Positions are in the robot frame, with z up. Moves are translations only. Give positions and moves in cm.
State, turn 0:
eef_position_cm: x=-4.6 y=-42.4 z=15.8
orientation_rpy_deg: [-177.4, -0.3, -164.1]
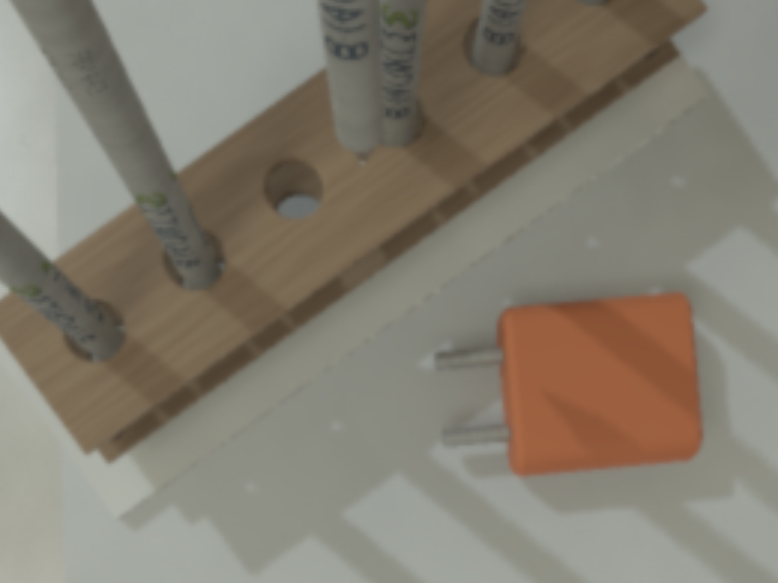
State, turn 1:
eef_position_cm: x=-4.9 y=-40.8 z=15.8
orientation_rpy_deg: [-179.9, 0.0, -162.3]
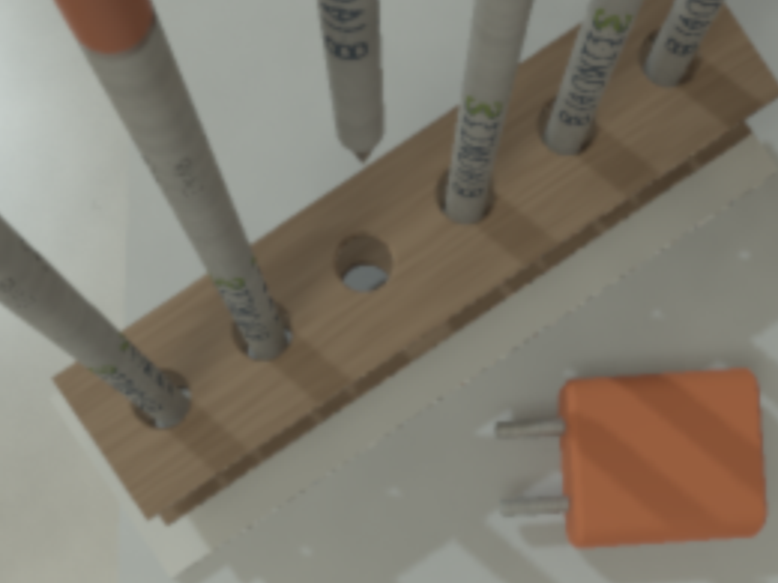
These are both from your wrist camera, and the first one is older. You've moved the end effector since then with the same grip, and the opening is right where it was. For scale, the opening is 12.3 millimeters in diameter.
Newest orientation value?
[-179.9, 0.0, -162.3]

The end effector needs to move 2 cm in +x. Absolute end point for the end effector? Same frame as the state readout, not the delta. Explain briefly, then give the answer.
Now at x=-4.9 y=-40.8 z=15.8
Move by x=2.0 y=0.0 z=0.0
x: -4.9 + 2.0 = -2.9
y: -40.8 + 0.0 = -40.8
z: 15.8 + 0.0 = 15.8
Answer: x=-2.9 y=-40.8 z=15.8

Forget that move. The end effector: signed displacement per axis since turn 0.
x=-0.3 y=1.6 z=0.0
